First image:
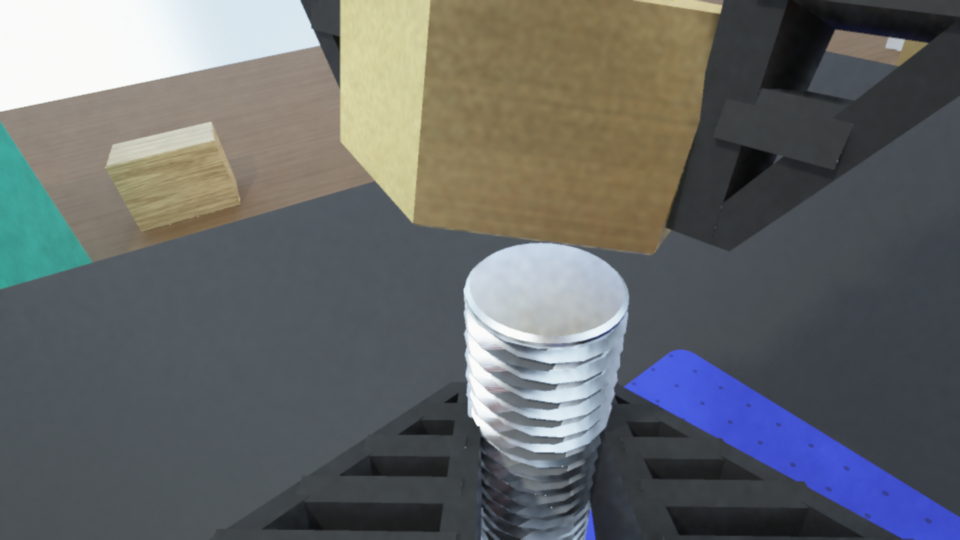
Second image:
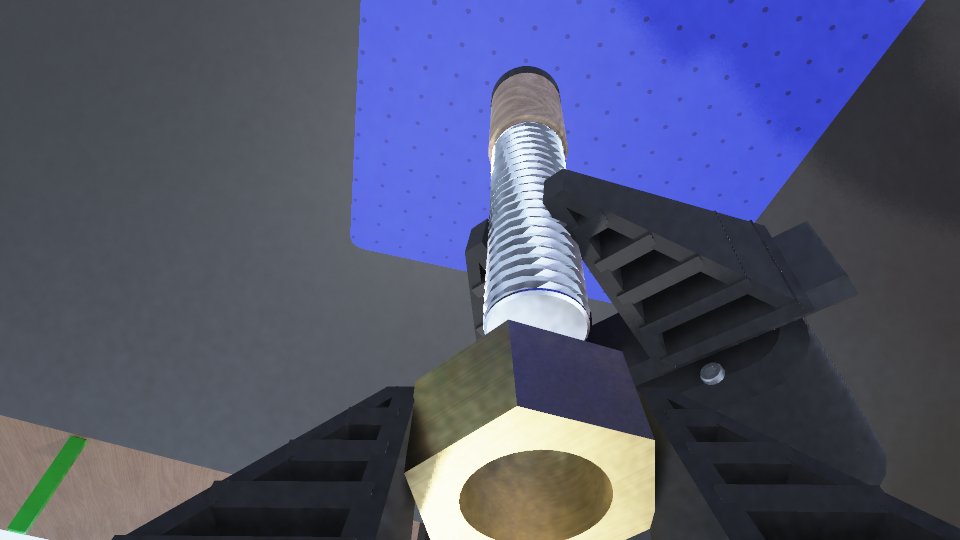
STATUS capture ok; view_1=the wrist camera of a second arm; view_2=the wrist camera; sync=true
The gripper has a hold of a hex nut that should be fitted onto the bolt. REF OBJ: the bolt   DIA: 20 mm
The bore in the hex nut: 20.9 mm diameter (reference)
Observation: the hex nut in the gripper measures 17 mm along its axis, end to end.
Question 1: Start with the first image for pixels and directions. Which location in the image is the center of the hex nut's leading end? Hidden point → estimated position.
[523, 169]
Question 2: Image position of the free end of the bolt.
[546, 284]
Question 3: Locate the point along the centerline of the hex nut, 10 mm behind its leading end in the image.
[541, 66]
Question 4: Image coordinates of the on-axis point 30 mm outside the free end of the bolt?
[566, 3]
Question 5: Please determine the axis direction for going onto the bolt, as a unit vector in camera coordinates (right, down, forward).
[0.01, 0.82, 0.58]
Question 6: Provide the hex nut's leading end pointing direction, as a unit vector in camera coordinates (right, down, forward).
[-0.13, 0.85, 0.51]
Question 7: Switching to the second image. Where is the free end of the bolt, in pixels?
[536, 330]
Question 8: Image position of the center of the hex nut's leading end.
[524, 407]
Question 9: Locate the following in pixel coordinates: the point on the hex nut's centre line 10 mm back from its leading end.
[530, 458]
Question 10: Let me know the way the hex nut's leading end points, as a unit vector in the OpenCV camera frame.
[-0.02, -0.53, 0.85]
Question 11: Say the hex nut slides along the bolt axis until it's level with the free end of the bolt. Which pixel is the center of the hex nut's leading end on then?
[523, 338]
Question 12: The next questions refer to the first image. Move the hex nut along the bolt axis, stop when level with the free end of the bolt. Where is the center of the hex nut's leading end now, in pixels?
[518, 285]
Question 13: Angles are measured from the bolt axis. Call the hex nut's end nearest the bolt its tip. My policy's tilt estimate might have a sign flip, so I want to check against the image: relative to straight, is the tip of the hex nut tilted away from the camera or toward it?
The tip is tilted toward the camera.
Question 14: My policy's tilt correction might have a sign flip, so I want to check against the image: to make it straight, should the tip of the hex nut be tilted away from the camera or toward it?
The tip should be tilted away from the camera.
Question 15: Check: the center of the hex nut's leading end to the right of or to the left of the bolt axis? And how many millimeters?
3 mm left
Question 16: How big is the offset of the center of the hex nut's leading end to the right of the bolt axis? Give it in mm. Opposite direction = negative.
-3
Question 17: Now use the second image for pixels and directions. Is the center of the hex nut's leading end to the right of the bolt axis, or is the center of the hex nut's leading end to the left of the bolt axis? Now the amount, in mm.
2 mm left
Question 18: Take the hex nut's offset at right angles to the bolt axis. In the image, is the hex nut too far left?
Yes
